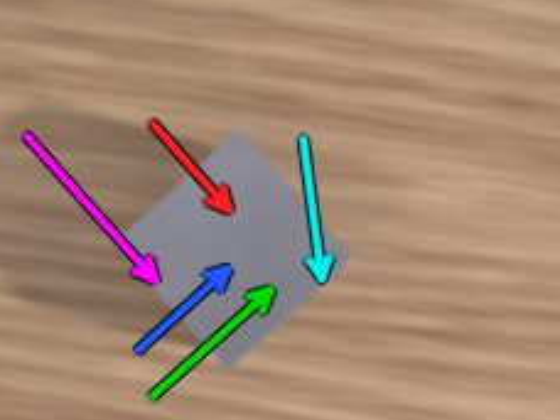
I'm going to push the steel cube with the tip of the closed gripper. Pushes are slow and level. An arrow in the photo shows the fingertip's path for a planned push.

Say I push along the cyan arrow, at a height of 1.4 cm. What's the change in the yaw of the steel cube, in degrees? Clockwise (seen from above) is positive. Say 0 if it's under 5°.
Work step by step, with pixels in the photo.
The push goes from (303, 138) to (321, 278).
In the photo, it goes mostly down.
The center of mass is at (241, 255). Projected to the push's height, it's at (244, 258).
The push's line passes right of the center of mass.
Pushing down, right of the center of mass, turns it clockwise.
Answer: 27
